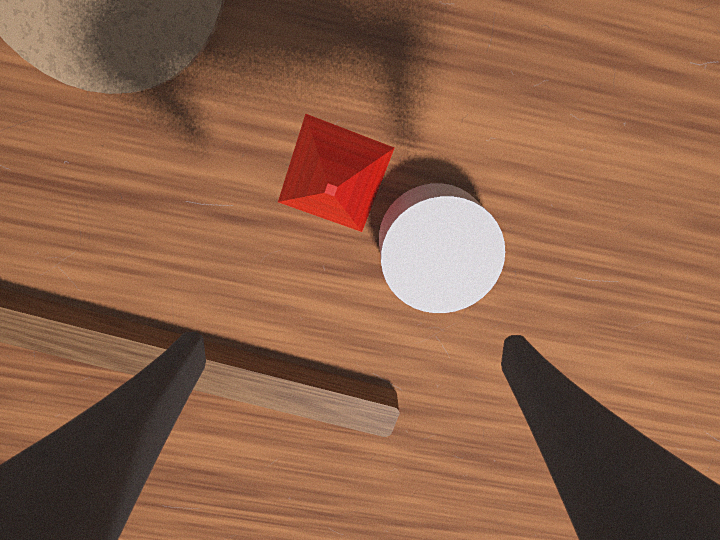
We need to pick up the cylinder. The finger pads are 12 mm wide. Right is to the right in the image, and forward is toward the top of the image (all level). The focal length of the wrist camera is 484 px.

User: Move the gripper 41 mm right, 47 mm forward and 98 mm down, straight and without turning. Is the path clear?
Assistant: No

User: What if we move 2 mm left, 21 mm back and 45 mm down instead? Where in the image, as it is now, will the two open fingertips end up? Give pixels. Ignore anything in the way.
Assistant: [240, 337] and [457, 339]

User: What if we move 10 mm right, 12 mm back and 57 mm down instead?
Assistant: [276, 302] and [483, 304]

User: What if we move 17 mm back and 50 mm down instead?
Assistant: [248, 321] and [462, 324]

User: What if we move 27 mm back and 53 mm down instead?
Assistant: [252, 339] and [458, 341]
